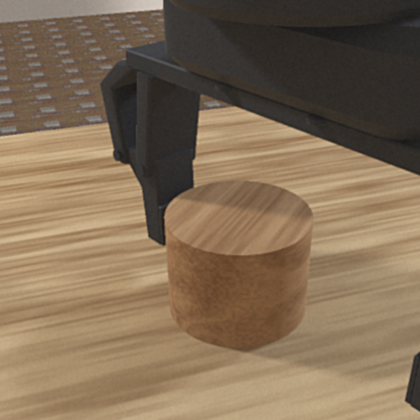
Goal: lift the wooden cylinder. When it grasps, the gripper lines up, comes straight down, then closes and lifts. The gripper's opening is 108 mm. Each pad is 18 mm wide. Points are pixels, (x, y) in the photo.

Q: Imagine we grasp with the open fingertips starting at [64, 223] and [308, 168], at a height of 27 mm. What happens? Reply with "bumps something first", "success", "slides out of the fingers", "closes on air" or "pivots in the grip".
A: closes on air
